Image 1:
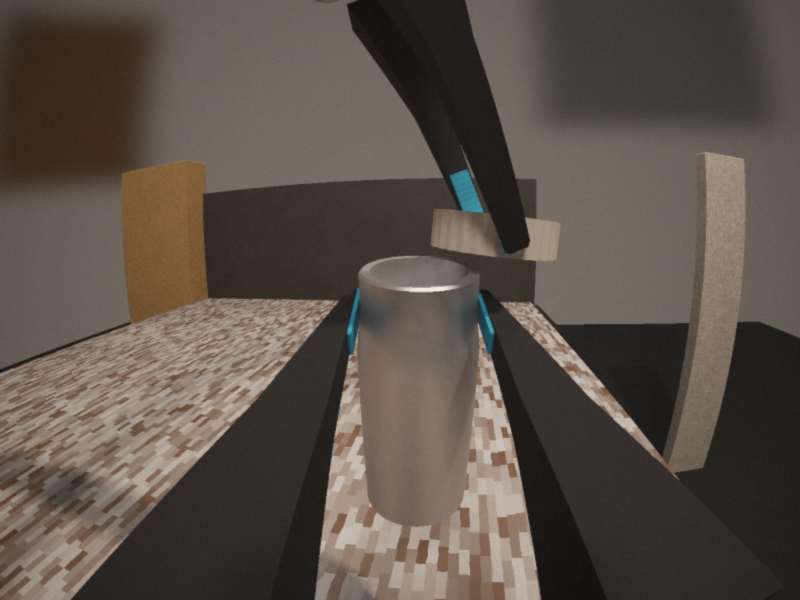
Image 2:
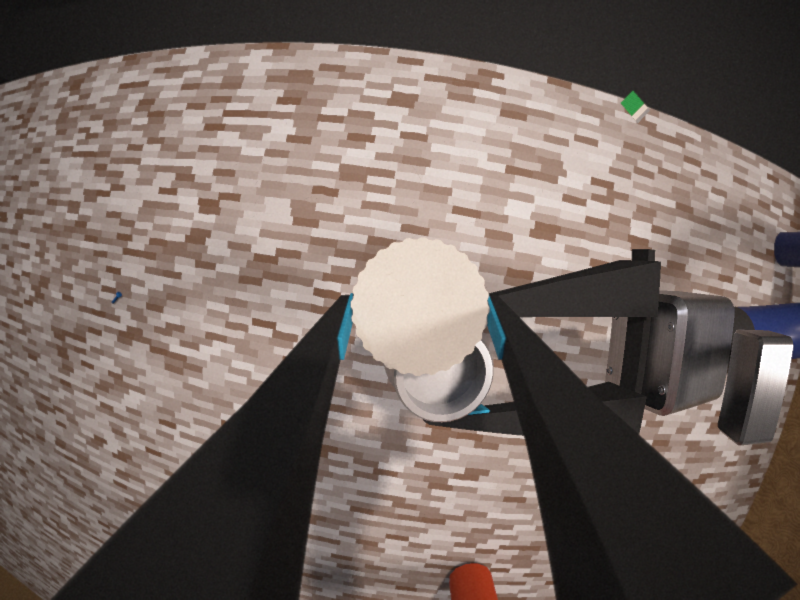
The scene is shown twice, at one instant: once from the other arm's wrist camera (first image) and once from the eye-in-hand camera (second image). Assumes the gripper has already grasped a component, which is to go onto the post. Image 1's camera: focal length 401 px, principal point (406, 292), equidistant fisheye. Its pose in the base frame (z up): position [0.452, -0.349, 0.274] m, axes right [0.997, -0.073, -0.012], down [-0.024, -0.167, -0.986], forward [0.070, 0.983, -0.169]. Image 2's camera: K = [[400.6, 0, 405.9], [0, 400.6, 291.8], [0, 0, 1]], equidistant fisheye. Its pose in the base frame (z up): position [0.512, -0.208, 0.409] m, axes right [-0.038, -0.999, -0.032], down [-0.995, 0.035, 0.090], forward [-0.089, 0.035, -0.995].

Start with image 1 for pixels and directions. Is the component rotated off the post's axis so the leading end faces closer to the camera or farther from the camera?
closer

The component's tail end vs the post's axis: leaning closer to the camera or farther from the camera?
farther

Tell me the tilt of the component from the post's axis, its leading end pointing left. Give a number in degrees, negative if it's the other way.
4

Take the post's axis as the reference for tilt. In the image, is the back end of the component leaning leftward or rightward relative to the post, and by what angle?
Rightward, 4°

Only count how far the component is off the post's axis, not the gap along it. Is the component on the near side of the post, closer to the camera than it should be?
No

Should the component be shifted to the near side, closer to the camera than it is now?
Yes
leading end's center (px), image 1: (493, 251)
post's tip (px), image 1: (419, 269)
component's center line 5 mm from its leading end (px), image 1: (495, 237)
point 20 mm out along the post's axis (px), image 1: (419, 210)
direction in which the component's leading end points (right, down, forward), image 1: [-0.08, 0.98, 0.20]
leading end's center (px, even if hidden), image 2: (419, 305)
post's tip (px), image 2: (445, 375)
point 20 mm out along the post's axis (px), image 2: (458, 391)
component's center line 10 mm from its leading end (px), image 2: (420, 306)
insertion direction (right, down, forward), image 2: [-0.13, -0.08, 0.99]
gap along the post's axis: 4 mm
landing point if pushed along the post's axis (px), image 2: (417, 304)
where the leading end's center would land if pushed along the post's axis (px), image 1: (493, 260)
